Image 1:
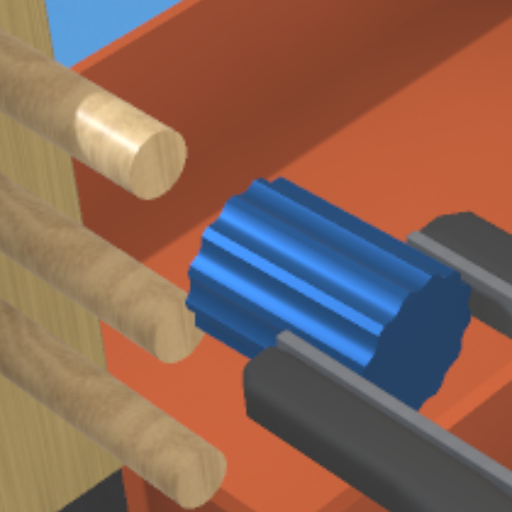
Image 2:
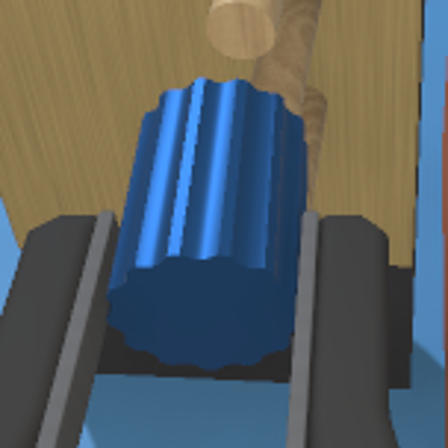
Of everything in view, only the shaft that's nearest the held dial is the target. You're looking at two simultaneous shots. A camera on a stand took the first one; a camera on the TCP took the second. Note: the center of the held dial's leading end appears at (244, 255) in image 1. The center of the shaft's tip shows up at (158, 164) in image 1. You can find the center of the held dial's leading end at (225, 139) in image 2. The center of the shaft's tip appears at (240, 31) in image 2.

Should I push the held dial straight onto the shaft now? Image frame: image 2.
No. Swing the held dial's tail end 6 deg to the left, pivoting on its leading end. Shift the held dial 1 mm to the left and 4 mm toward the viewer. Then push it straight on.
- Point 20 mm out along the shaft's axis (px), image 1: (309, 256)
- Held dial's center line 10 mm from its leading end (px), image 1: (328, 303)
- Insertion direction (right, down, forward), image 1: [-0.68, -0.44, 0.59]
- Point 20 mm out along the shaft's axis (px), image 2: (200, 167)
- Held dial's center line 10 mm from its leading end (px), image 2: (216, 221)
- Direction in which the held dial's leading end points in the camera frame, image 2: [-0.03, -0.70, 0.72]
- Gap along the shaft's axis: 11 mm
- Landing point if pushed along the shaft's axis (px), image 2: (244, 69)
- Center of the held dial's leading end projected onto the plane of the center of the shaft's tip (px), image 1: (163, 205)
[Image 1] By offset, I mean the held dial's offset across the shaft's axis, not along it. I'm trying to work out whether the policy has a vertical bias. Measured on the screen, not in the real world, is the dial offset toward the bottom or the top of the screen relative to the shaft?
Bottom
